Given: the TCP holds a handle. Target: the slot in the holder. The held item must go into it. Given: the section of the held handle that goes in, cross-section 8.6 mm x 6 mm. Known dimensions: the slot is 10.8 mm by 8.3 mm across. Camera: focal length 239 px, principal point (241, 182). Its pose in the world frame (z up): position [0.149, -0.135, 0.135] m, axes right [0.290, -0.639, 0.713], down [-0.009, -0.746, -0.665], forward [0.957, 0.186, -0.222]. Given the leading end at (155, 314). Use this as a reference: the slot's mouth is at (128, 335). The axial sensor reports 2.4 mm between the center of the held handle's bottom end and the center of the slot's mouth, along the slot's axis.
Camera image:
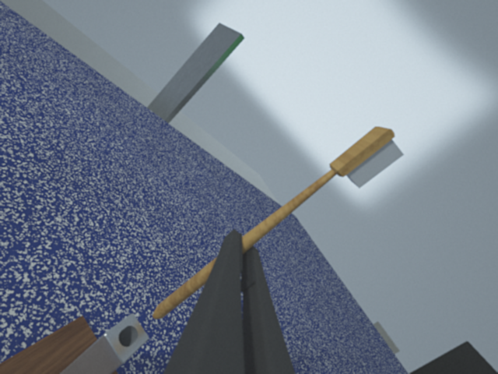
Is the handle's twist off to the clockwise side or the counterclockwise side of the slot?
counterclockwise
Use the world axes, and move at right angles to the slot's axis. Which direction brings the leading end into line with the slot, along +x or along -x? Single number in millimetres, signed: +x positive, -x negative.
-18.2
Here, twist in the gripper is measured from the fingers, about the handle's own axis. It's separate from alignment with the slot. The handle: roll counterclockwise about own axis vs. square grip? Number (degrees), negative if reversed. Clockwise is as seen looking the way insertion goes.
0
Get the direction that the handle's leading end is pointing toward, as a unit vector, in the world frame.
[0.03, 0.03, -1.00]
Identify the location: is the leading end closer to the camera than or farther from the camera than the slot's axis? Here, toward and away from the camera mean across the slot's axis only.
Farther
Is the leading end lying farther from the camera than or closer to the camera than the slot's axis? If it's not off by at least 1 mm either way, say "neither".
Farther
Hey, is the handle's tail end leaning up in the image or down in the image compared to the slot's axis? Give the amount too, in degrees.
Down, 1°
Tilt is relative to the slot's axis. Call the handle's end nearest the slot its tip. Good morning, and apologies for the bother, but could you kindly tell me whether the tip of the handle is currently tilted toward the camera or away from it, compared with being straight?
Away
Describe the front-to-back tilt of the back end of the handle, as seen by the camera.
Leaning toward the camera
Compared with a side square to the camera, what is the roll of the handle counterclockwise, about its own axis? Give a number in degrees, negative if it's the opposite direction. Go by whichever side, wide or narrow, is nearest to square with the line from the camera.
+25
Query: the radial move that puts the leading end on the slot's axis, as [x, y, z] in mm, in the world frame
[-18.2, 0.8, 0.0]
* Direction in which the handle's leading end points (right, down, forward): [-0.72, 0.65, 0.26]
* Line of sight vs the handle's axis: 43°
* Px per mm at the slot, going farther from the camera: 2.0
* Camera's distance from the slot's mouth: 15.0 cm
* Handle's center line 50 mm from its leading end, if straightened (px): (217, 262)
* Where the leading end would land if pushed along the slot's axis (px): (153, 317)
